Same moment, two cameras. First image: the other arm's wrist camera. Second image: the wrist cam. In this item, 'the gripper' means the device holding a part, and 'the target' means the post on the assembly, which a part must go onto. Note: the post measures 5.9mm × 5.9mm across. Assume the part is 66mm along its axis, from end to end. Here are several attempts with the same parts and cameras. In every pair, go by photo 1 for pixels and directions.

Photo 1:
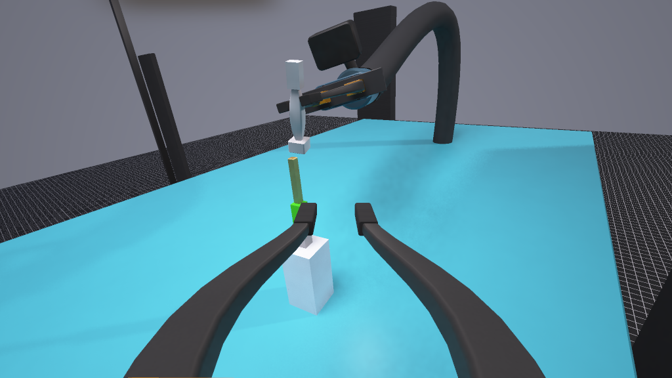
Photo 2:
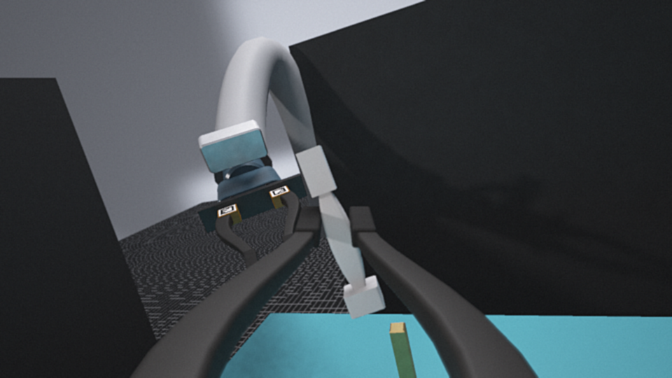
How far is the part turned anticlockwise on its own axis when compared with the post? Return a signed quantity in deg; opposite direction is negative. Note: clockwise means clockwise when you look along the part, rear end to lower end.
13

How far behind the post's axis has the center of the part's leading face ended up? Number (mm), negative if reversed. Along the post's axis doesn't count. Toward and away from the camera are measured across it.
-7.9

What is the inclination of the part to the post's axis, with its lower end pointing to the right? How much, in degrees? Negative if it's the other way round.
-3

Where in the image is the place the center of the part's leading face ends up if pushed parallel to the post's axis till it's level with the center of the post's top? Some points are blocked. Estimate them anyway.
(300, 159)

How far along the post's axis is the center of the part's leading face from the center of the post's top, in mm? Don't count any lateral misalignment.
8.1 mm

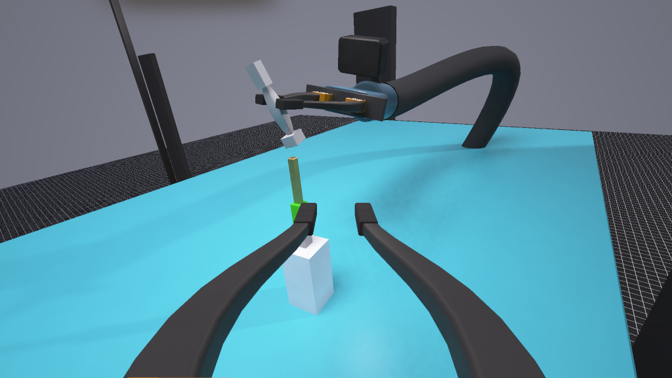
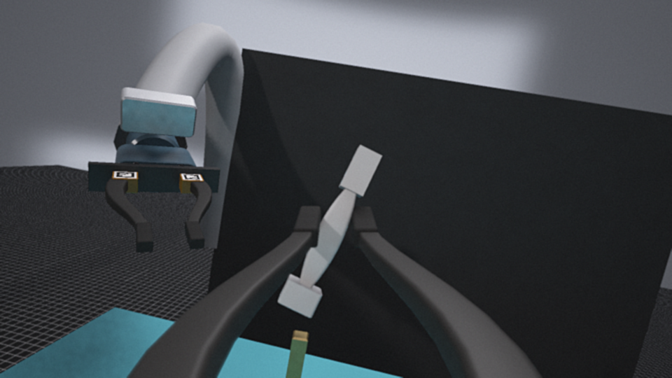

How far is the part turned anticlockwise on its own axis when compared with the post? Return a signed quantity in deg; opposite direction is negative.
0

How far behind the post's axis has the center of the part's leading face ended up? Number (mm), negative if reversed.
-1.2

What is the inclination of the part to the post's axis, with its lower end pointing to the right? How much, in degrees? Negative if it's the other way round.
21

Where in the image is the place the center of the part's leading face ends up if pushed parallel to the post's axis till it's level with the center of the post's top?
(297, 157)

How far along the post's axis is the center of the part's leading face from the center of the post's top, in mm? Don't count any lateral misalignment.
11.9 mm

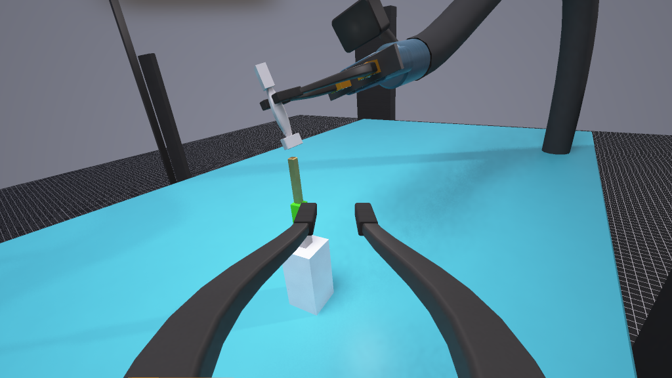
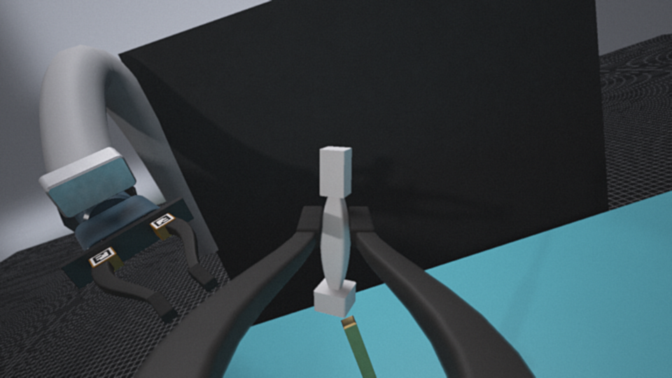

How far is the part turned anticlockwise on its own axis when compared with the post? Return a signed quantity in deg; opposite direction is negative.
-34

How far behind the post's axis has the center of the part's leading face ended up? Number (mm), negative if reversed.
-1.7

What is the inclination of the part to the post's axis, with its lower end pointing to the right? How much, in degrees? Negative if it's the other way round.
15

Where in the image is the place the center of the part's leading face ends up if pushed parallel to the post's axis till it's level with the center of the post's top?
(295, 157)

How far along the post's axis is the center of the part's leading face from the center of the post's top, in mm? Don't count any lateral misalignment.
9.7 mm

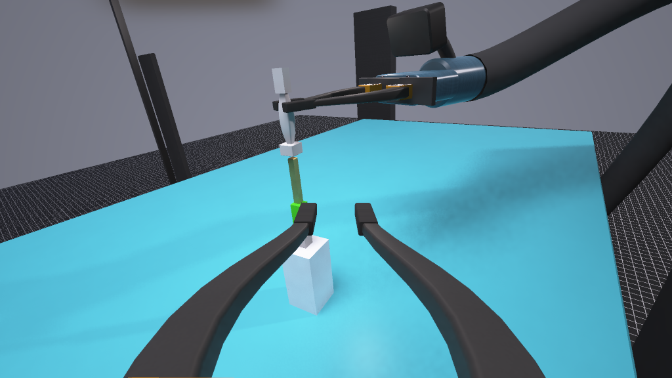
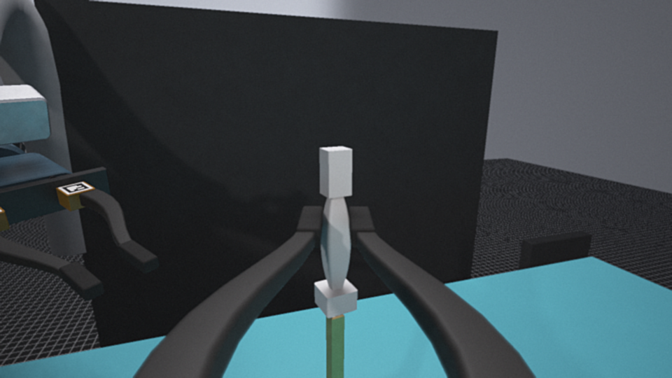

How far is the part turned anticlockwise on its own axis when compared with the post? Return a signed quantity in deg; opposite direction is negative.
0

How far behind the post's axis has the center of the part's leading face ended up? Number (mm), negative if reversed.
0.1

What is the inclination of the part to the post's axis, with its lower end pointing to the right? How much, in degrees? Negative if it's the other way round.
0

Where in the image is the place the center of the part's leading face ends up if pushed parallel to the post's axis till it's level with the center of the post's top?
(292, 157)

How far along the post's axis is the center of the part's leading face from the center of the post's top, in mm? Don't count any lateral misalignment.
3.3 mm

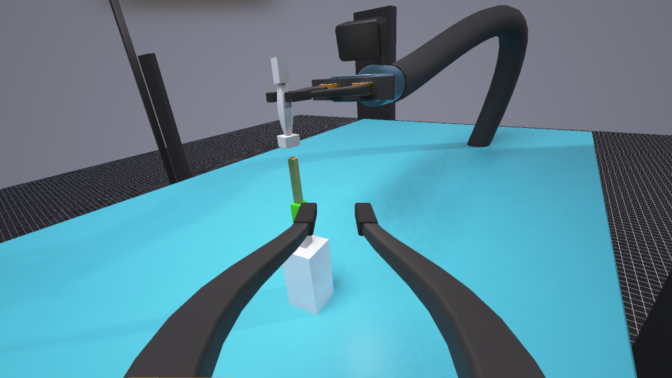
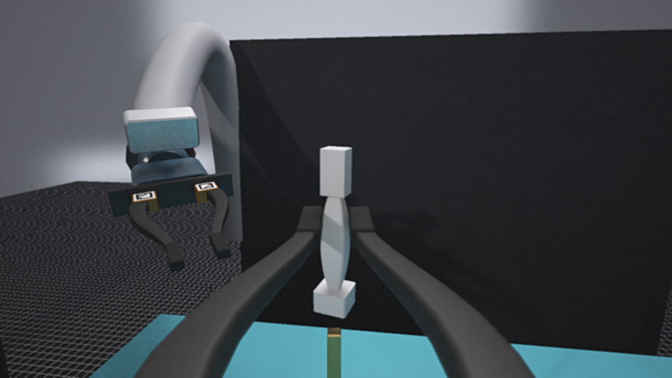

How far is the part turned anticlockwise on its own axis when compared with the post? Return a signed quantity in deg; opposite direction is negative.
-21

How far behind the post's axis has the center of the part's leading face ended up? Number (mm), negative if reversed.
-1.2

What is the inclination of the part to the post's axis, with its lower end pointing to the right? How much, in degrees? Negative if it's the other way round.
-1

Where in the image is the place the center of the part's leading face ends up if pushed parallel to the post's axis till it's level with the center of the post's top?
(291, 158)

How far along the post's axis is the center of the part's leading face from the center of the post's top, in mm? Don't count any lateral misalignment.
10.4 mm
